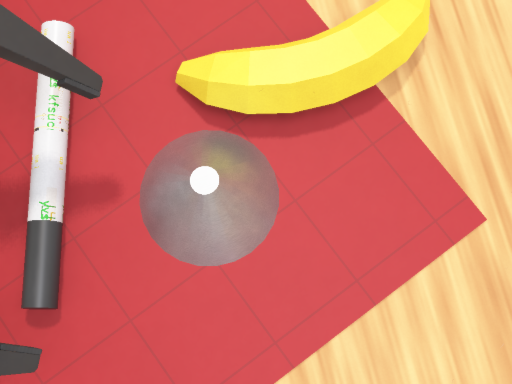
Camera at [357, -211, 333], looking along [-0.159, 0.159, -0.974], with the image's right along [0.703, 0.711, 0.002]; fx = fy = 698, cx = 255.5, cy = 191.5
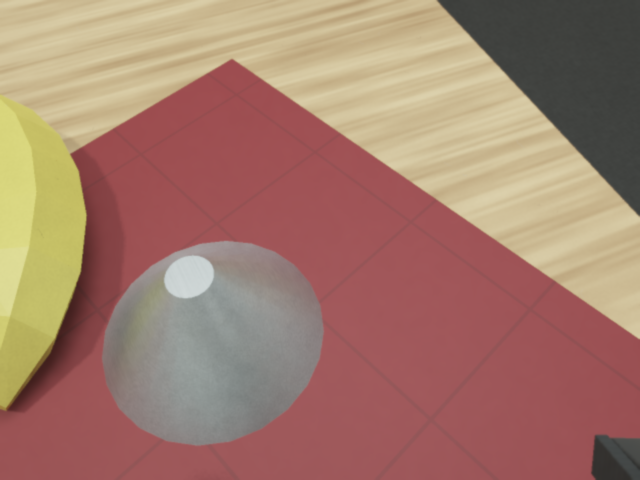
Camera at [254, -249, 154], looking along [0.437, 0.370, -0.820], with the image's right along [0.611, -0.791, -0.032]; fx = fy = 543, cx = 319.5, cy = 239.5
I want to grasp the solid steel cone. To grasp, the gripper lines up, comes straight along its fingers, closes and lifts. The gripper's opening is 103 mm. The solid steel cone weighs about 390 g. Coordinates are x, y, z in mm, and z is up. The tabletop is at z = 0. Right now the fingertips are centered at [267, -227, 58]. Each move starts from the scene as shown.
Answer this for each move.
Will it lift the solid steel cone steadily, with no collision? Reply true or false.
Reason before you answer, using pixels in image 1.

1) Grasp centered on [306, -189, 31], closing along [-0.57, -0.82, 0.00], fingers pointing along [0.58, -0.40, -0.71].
Open fingertips: [90, 253] and [322, 212]
Their height above the table: 31 mm
Way in: clear.
Between the pads: nothing. They close 7 mm to the side of it.
Answer: false

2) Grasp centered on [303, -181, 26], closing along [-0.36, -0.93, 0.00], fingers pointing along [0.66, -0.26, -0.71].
Open fingertips: [108, 261] and [321, 172]
Their height above the table: 26 mm
Way in: clear.
The fingers overlap it by 13 mm from their tips.
They meet a corner or a slope.
That's too steep for friction to hold.
Answer: false
